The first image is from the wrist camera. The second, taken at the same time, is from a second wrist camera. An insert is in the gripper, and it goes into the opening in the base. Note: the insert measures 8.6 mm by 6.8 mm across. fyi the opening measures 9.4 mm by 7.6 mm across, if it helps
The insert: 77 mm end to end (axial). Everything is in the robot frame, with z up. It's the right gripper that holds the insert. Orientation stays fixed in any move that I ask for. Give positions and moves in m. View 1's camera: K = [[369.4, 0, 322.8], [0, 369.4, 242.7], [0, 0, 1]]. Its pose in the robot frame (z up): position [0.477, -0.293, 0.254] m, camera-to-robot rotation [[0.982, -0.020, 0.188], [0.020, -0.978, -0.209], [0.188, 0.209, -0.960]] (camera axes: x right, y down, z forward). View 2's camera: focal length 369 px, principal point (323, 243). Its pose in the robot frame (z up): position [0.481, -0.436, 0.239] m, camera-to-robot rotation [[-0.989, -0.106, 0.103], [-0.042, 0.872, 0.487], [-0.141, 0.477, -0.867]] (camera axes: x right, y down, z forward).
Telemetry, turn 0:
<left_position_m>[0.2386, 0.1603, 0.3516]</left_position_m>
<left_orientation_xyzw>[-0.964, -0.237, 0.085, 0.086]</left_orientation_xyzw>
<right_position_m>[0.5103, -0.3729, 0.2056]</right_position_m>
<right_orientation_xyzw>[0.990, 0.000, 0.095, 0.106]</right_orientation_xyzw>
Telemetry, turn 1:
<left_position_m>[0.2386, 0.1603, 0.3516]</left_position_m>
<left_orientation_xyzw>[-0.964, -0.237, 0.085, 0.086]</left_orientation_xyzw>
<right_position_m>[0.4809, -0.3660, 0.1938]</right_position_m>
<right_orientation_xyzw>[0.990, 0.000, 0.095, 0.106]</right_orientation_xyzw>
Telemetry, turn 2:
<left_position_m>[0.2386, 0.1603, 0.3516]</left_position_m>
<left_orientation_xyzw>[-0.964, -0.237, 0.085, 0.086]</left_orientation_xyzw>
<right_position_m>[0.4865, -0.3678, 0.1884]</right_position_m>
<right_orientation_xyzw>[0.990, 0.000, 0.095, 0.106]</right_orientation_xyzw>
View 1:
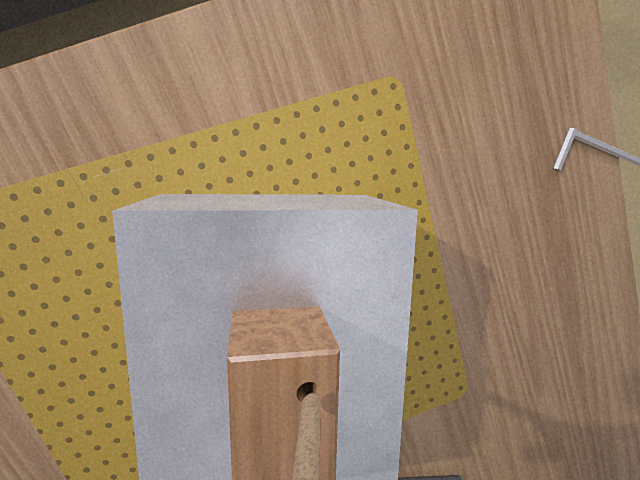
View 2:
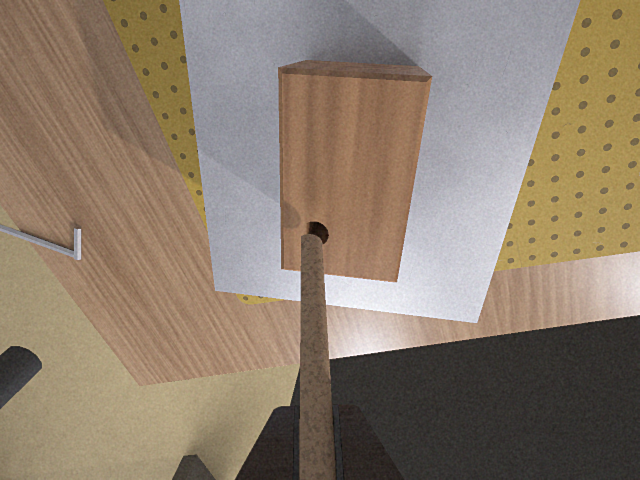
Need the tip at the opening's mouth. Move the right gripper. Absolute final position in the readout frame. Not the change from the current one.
[0.4858, -0.3678, 0.1809]
